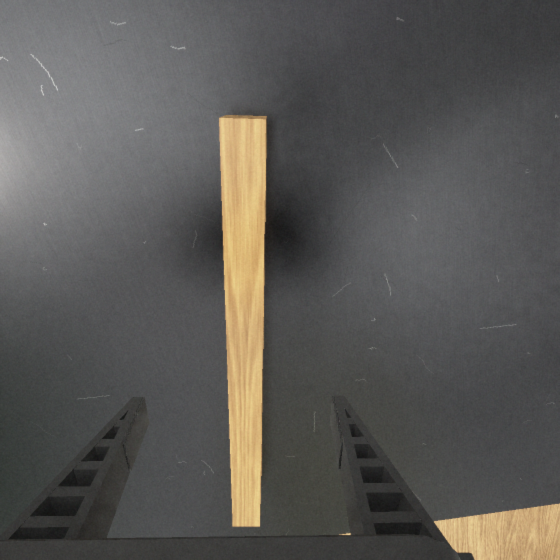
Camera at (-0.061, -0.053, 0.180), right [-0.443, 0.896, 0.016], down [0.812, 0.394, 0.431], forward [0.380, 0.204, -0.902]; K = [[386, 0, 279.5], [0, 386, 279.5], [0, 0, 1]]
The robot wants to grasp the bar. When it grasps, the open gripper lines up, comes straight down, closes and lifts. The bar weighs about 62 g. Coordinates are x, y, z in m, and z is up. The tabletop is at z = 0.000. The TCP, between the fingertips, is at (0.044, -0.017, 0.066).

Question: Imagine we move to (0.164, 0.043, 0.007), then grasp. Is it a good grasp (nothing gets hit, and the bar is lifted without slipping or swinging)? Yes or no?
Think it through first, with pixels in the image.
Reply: Open fingertips: (203, 496) and (308, 495)
Their height above the table: 0.007 m
Way in: clear.
The fingers overlap it by 0.018 m from their tips.
Width at the pads: 0.016 m
Once gripped, the pads press on it head-on.
Weight: about 62 g
Center of mass: (246, 361), 0.117 m horizontally from the middle of where it's gripped
The pads can hold that.
Answer: Yes

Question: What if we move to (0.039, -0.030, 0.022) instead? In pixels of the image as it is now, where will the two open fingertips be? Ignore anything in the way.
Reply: (151, 325) and (299, 325)

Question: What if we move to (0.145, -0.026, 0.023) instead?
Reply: (99, 469) and (221, 468)
